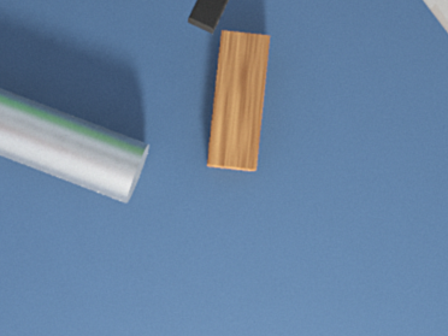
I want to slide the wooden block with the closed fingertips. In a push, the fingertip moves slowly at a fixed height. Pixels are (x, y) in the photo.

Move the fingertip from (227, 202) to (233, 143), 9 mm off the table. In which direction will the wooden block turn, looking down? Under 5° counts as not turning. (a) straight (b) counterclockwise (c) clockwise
a
